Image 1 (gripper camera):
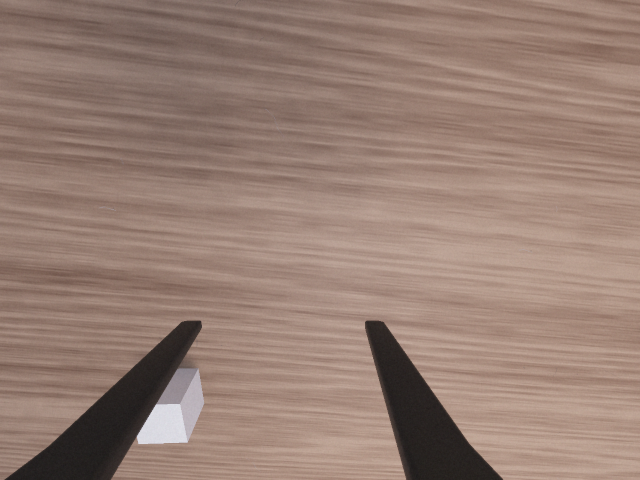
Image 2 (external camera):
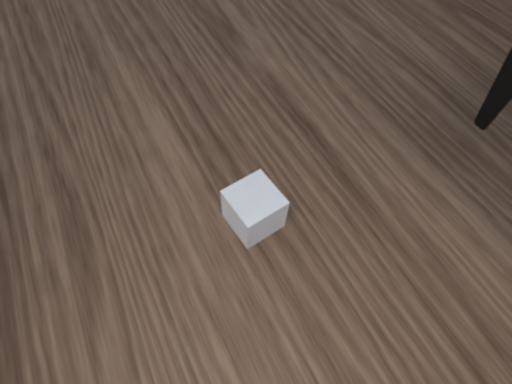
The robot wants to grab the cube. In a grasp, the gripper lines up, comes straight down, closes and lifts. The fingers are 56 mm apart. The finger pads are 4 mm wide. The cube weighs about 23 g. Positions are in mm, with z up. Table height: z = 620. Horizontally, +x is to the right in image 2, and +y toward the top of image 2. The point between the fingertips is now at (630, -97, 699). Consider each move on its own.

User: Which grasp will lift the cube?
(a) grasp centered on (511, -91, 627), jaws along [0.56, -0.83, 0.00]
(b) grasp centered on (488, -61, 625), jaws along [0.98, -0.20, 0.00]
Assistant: (a)

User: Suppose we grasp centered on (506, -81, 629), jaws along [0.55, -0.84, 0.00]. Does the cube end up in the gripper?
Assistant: Yes

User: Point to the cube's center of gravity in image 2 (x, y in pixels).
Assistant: (253, 209)

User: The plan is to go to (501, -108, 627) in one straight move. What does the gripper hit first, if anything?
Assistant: The cube

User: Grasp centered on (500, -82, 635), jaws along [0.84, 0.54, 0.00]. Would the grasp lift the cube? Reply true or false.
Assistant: true
